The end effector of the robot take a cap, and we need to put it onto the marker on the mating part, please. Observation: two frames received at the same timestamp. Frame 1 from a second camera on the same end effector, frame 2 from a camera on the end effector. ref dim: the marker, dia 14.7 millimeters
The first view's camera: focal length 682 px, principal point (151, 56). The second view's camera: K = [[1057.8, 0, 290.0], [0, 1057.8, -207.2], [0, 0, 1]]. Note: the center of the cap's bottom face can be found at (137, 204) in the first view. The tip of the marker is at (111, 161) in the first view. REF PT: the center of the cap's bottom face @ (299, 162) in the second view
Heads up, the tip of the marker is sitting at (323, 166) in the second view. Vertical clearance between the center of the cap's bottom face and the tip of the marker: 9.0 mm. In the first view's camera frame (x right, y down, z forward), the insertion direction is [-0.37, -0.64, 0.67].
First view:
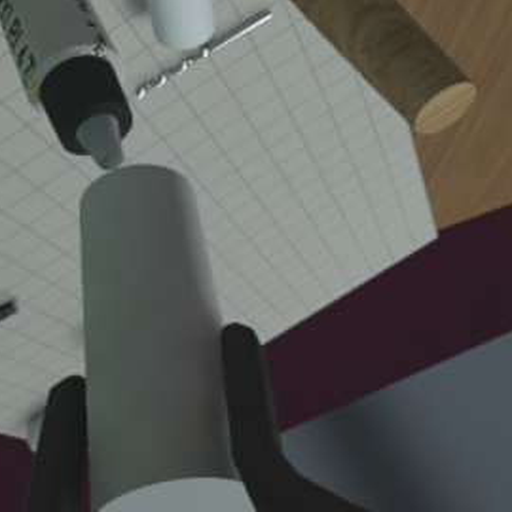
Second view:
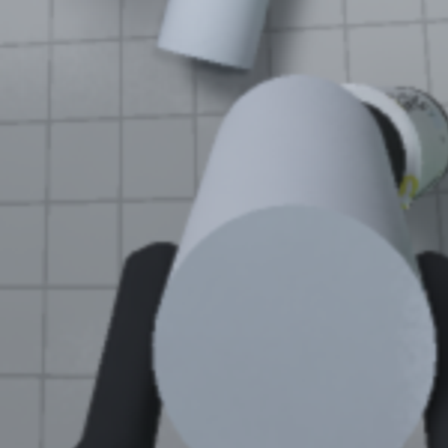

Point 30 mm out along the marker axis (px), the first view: (185, 326)
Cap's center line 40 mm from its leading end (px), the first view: (173, 482)
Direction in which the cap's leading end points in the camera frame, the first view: [-0.11, -0.60, 0.79]
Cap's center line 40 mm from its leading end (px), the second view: (294, 327)
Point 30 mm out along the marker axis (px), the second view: (259, 188)
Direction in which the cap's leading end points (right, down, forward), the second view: [0.02, 0.07, 1.00]
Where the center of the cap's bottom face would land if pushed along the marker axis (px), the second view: (315, 157)
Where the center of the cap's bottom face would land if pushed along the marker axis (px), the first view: (118, 161)
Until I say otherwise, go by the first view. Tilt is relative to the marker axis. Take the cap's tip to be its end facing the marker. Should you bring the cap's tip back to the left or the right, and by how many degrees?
The left, 13°
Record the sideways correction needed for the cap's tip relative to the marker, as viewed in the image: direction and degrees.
Left, 13°
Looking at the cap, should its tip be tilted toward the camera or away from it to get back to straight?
toward
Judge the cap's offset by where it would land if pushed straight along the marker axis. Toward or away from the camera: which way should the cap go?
Toward the camera
